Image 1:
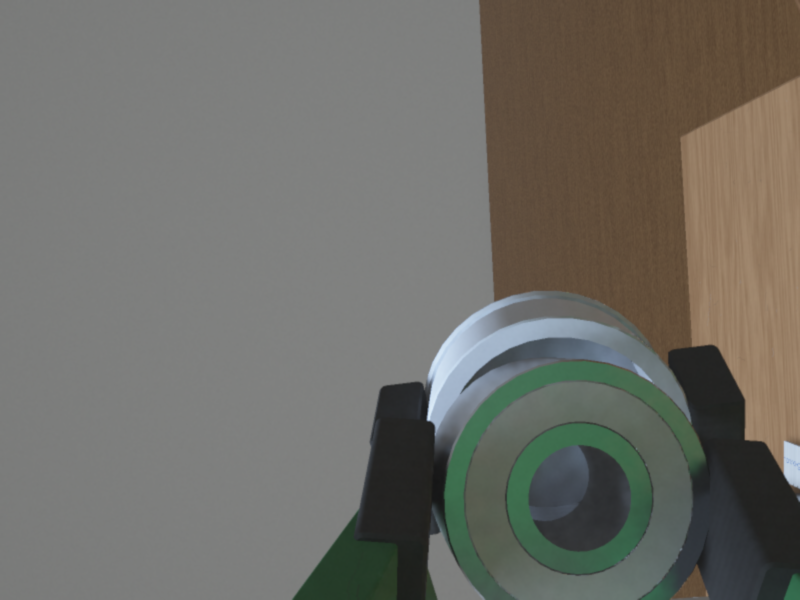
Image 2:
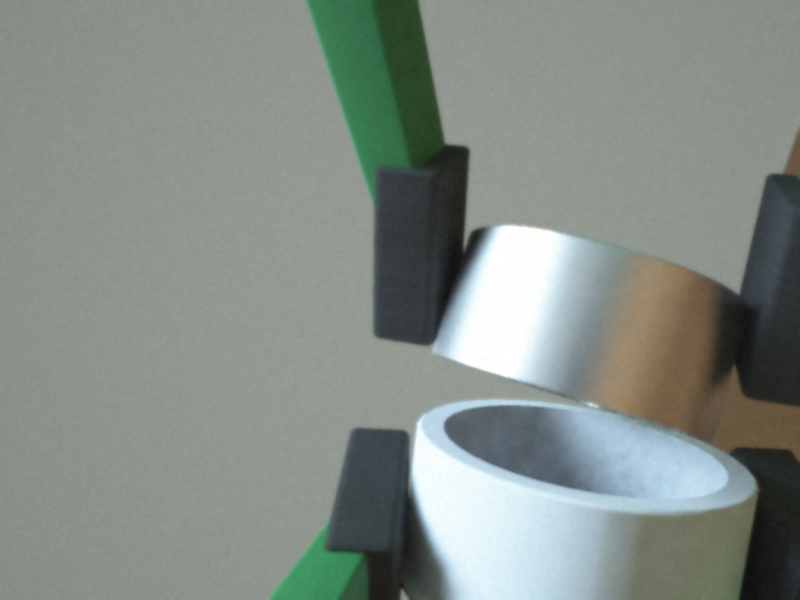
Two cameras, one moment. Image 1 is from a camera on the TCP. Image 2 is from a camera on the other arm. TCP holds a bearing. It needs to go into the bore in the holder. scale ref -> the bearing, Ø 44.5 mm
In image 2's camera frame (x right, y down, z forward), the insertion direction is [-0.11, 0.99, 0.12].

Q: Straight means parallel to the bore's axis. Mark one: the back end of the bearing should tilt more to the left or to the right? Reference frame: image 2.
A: left
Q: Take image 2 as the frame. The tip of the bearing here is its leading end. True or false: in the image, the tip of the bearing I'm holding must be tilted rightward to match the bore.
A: True
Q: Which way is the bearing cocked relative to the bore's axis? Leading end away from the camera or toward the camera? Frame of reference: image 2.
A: Toward
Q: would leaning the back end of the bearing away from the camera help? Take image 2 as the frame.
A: no
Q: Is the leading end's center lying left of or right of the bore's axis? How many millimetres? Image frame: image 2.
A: 3.4 mm left
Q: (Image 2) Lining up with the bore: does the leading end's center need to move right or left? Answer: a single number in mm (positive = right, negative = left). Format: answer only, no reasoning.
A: 3.4
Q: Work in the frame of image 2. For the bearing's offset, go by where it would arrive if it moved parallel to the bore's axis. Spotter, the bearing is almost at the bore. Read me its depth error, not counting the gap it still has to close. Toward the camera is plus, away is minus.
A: +2.7 mm
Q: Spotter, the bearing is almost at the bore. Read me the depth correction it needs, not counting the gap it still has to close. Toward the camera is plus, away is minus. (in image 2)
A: -2.7 mm
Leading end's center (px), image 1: (545, 475)
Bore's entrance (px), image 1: (558, 447)
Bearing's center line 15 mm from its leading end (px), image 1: (569, 491)
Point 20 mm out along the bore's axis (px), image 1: (574, 489)
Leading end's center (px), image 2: (564, 396)
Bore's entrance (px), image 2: (579, 443)
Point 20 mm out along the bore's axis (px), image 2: (597, 323)
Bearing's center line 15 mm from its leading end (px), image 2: (592, 306)
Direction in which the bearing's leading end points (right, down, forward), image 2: [-0.31, 0.95, -0.07]
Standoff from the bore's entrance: 8.0 mm
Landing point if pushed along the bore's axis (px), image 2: (557, 444)
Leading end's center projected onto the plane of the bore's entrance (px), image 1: (540, 459)
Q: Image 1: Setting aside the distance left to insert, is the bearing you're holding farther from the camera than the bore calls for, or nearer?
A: Farther
